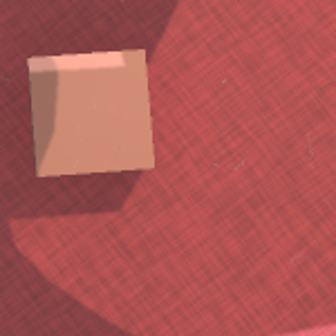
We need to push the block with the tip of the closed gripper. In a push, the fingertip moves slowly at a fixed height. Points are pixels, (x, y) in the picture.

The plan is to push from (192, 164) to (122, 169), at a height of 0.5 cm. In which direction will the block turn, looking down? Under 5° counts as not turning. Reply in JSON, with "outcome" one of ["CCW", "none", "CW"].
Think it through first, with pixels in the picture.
In the picture, it goes mostly left.
The center of mass is at (88, 115).
The push's line passes below the center of mass.
Pushing left, below the center of mass, turns it clockwise.
Answer: {"outcome": "CW"}
